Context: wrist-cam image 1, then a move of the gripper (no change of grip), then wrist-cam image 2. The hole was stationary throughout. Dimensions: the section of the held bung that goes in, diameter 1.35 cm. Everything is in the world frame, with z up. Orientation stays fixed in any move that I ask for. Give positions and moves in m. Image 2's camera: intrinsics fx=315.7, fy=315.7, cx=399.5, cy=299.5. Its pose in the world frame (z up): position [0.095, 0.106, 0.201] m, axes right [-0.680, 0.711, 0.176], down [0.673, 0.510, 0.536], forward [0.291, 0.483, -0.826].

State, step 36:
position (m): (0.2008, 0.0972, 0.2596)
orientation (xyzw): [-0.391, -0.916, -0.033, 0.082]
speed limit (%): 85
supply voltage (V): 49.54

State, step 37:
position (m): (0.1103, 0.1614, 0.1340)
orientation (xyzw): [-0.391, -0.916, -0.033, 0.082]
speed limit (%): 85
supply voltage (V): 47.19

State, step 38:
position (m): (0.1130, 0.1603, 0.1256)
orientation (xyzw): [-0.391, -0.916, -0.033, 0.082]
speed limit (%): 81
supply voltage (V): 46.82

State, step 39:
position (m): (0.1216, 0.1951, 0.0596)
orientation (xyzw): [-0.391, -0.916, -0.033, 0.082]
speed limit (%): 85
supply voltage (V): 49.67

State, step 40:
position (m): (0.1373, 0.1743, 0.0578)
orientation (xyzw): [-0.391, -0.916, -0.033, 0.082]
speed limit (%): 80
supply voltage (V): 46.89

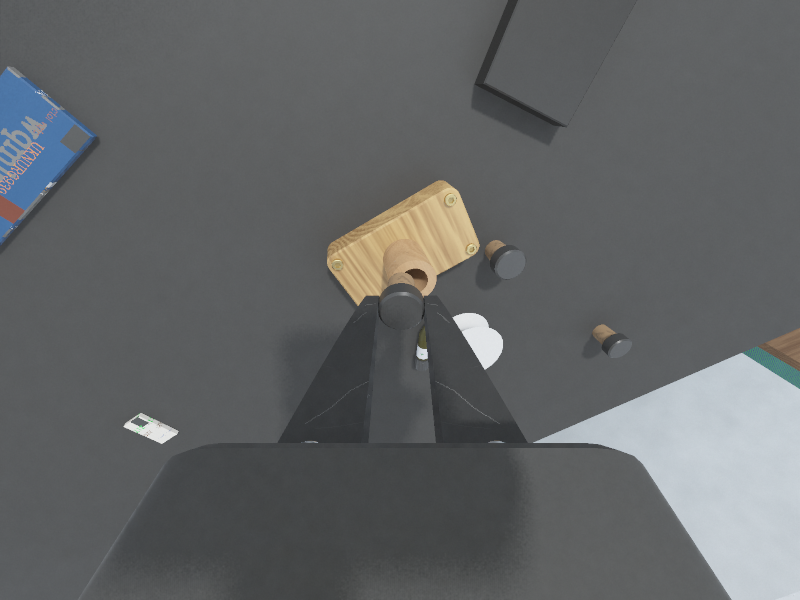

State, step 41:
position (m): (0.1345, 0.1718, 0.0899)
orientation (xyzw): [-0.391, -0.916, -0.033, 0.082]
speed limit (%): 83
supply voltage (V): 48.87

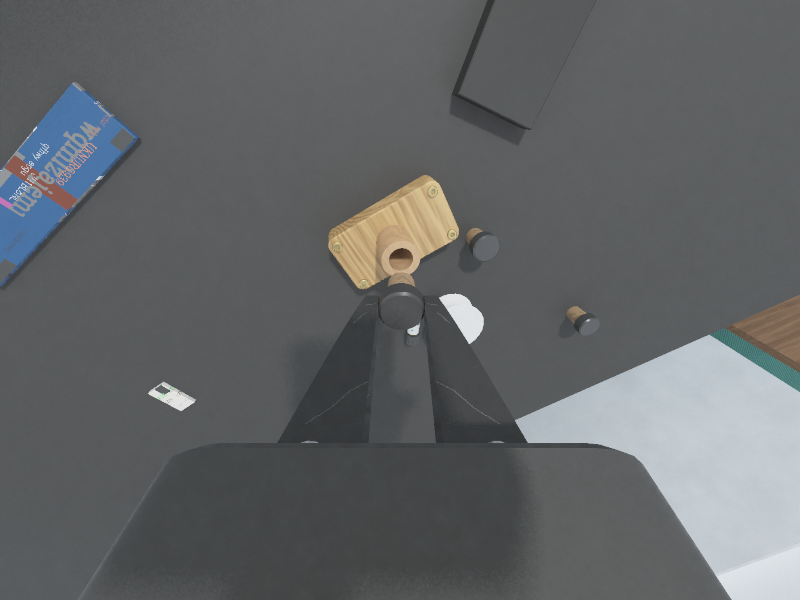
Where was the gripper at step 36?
(0.2008, 0.0972, 0.2596)

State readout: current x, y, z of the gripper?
(0.1345, 0.1718, 0.0899)
